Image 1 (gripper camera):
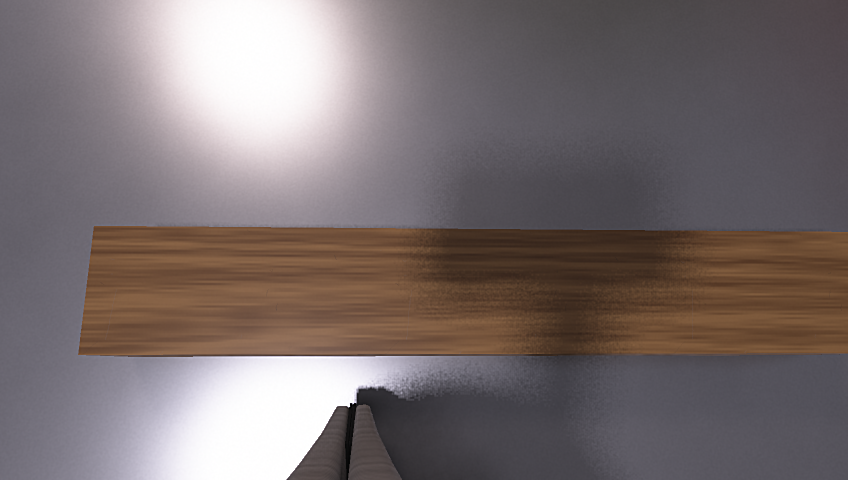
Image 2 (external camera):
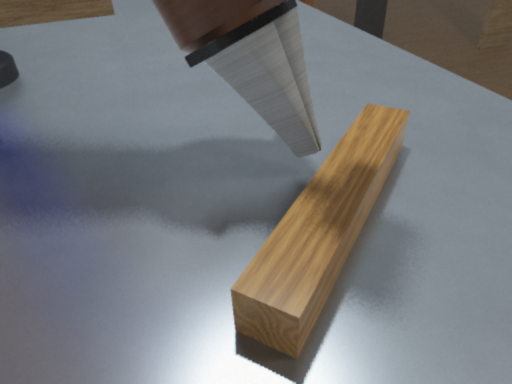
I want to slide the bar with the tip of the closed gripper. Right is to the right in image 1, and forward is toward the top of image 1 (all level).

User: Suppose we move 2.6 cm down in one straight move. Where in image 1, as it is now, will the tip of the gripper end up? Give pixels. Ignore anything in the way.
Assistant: [360, 422]

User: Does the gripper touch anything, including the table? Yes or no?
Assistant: Yes

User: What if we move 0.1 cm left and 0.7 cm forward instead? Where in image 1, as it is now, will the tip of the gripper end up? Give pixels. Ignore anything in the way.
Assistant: [348, 401]

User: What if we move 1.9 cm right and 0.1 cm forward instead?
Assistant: [434, 429]

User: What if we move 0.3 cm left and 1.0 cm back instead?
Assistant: [341, 476]

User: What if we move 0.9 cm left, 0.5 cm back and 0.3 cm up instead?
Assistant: [314, 457]
